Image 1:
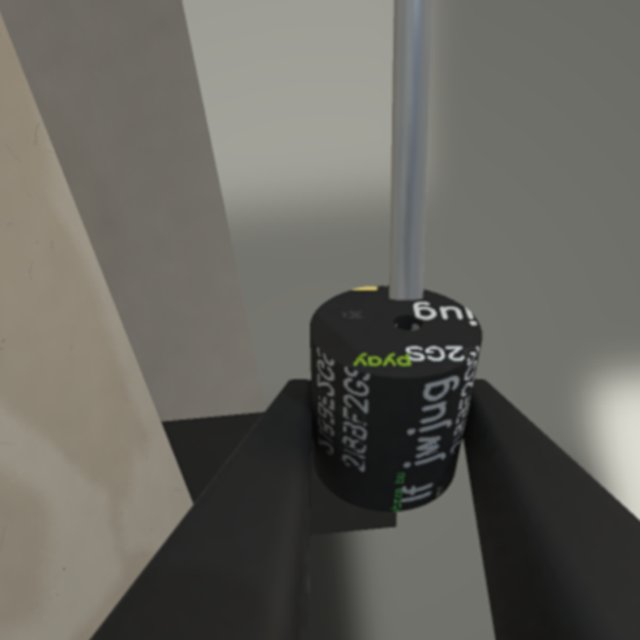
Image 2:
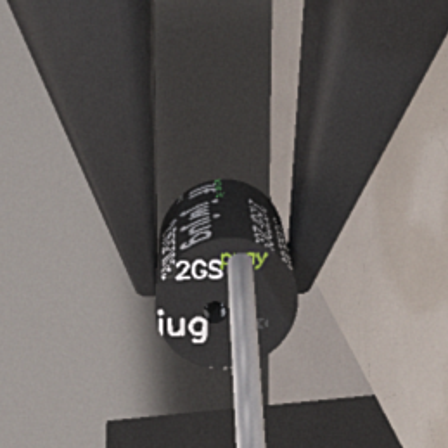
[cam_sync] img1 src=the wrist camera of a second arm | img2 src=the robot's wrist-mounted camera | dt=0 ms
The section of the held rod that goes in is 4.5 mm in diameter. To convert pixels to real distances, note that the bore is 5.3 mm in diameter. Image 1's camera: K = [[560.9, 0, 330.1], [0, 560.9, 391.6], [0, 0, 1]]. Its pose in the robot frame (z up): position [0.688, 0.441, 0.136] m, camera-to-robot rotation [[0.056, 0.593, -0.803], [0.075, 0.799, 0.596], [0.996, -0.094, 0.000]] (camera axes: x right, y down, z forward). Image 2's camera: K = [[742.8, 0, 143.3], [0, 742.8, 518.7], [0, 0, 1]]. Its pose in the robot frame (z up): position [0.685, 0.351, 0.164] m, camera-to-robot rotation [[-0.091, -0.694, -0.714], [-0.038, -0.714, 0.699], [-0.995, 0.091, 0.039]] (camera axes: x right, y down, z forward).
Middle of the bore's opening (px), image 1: [408, 322]
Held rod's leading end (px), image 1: [405, 297]
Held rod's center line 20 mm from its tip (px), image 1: [409, 136]
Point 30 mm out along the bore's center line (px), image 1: [426, 143]
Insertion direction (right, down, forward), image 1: [0.00, 0.78, 0.63]
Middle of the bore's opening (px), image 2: [214, 312]
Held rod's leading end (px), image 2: [239, 262]
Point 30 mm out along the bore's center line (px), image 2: [219, 392]
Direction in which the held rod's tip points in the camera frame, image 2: [0.01, -0.91, 0.42]
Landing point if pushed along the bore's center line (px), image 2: [235, 228]
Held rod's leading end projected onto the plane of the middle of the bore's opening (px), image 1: [397, 384]

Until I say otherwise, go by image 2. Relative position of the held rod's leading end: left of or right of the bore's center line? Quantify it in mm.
Right, 5.7 mm

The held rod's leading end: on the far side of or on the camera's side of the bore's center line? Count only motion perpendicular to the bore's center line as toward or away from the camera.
Camera's side

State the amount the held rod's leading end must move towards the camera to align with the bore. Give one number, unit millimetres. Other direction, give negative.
-17.2

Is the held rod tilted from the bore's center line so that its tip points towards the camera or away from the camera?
Towards

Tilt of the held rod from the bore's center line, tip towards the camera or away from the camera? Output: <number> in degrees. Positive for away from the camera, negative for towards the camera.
-22

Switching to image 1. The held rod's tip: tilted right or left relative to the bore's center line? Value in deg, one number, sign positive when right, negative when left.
4

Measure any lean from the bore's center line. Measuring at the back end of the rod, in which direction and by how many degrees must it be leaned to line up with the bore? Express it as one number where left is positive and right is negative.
-4°

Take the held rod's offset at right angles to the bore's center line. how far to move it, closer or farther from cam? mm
farther, 18.1 mm

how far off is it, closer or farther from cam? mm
closer, 18.1 mm
